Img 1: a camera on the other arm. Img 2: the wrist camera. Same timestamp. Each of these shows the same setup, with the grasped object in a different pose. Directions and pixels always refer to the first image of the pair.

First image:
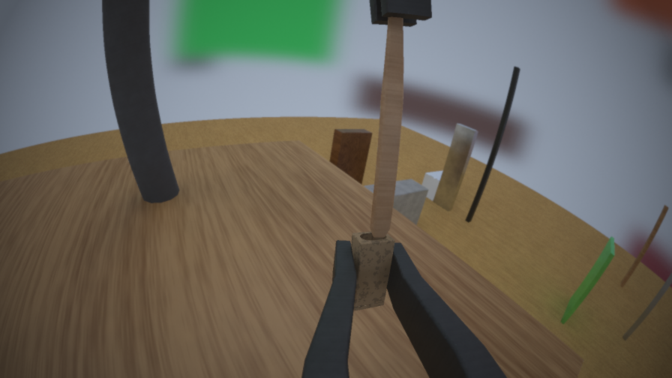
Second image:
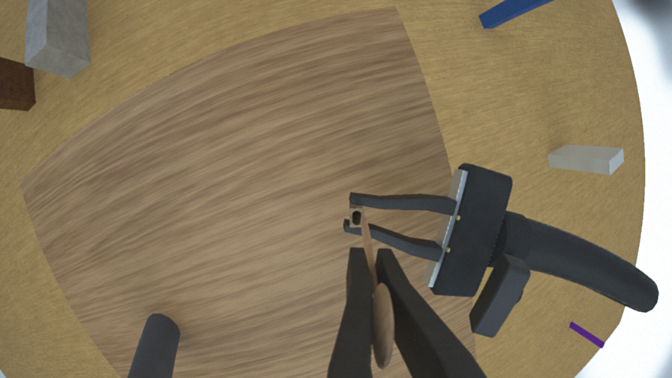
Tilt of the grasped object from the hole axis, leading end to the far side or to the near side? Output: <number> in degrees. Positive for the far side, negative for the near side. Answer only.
0.0
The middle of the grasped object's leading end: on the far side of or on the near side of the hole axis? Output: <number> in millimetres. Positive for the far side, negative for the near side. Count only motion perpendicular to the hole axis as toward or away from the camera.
-4.8
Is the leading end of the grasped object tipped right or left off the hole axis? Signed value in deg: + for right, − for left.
0.0
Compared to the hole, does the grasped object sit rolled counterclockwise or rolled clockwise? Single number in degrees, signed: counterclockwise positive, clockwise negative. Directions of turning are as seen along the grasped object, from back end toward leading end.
-8.2
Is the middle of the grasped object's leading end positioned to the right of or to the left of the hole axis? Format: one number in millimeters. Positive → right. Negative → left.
2.6
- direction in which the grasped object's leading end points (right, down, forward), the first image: [-0.06, 0.96, 0.27]

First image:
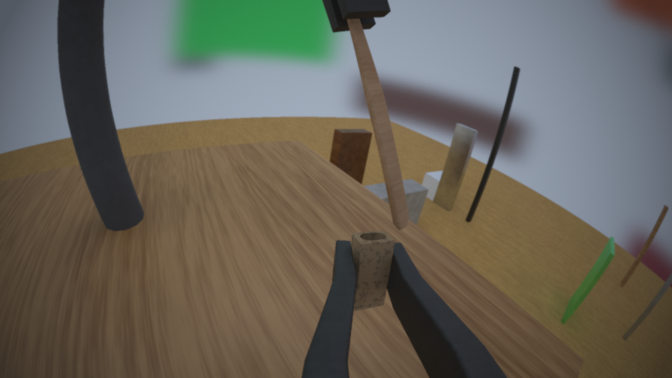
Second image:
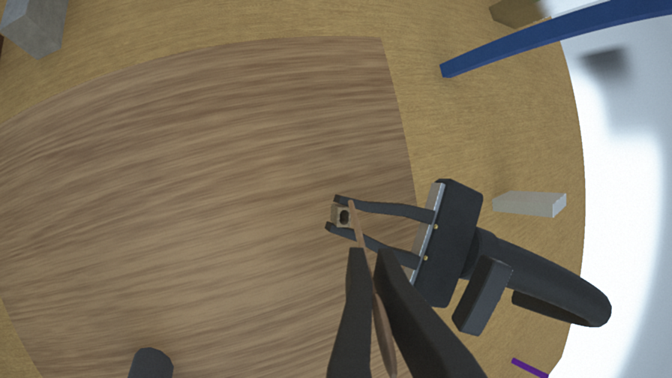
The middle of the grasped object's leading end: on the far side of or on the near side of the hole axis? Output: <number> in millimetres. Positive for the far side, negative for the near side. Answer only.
3.5
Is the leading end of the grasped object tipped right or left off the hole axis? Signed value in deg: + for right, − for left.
17.1
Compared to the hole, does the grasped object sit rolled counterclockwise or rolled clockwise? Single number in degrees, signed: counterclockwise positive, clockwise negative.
17.4
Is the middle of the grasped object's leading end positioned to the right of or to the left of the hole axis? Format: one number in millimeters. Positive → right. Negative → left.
13.1
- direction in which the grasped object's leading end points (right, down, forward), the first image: [0.25, 0.94, 0.25]
